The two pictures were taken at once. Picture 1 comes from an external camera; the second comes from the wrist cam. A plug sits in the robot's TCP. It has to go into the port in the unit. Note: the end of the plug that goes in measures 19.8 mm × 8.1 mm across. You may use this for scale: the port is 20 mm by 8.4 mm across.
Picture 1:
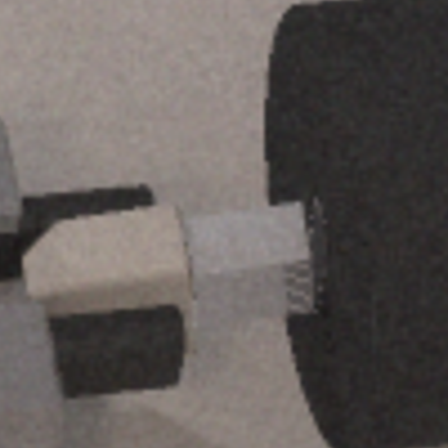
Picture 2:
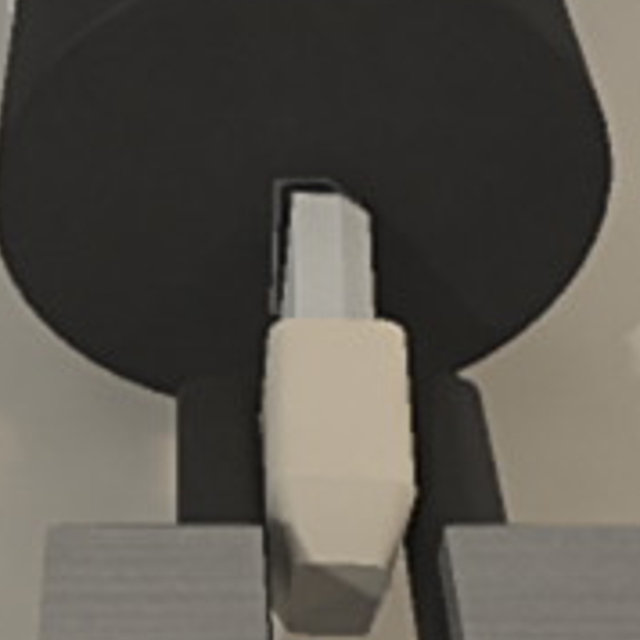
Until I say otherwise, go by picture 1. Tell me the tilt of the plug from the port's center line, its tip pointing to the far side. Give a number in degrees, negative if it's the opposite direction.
-8

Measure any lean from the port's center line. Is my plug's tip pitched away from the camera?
No.

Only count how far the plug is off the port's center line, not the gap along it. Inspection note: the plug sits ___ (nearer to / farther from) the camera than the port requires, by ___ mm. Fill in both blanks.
Nearer to, 1.5 mm

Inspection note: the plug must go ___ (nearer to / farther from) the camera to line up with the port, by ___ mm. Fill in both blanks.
Farther from, 1.5 mm

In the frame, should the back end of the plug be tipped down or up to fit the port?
up

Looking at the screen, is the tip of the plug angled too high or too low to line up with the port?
Too high

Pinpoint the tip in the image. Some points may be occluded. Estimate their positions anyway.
(307, 262)

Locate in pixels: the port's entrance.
(315, 260)

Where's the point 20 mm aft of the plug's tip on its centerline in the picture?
(174, 282)

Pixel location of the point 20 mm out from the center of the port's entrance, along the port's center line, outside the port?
(184, 276)

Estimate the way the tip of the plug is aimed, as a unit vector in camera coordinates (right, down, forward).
[0.99, -0.15, 0.01]

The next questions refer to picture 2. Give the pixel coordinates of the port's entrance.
(314, 249)

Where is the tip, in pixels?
(324, 251)

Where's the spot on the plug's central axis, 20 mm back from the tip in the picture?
(328, 403)

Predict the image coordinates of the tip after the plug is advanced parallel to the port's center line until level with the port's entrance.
(323, 241)

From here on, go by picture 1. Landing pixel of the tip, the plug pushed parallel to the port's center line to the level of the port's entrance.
(318, 261)

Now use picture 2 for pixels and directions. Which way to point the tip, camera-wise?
Away from the camera.

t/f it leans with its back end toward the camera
false
